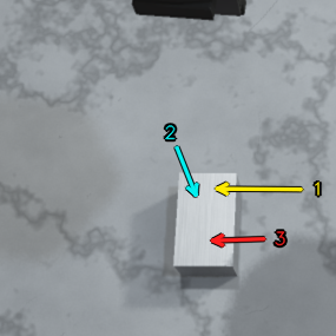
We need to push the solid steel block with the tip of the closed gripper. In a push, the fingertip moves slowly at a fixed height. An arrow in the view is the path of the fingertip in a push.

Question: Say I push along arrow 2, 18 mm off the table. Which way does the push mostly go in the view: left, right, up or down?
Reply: down

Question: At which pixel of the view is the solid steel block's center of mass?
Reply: (208, 225)

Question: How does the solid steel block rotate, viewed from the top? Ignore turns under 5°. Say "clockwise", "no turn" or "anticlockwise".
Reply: no turn
